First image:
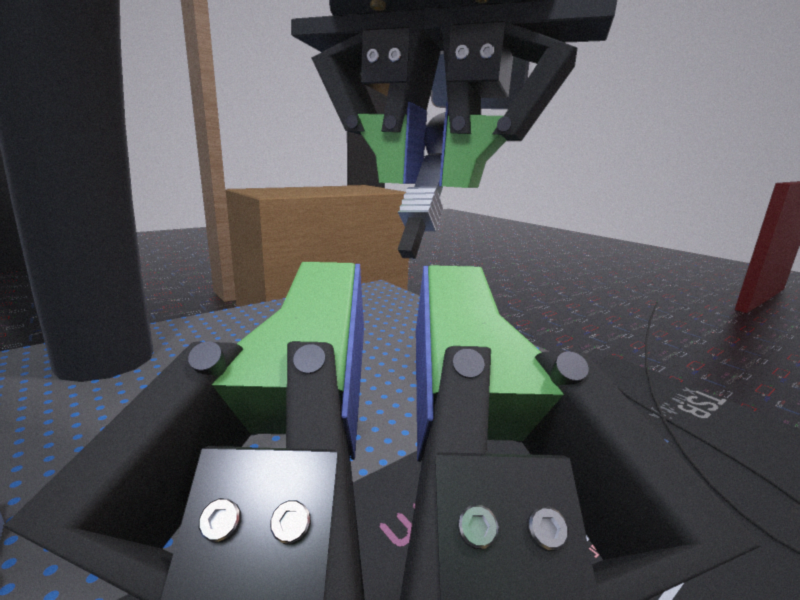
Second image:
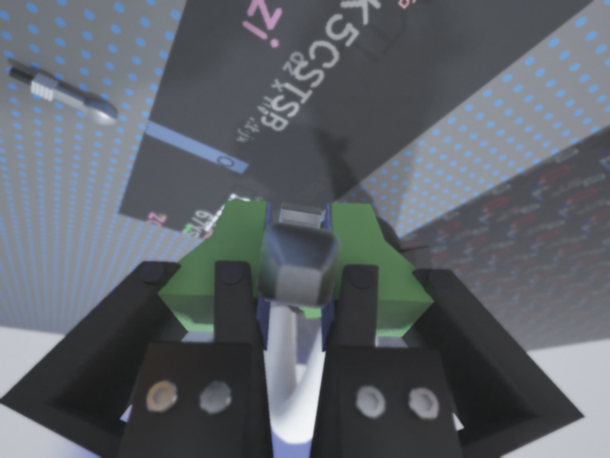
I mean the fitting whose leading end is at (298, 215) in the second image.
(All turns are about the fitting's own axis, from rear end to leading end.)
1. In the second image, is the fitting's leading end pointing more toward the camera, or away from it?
Away
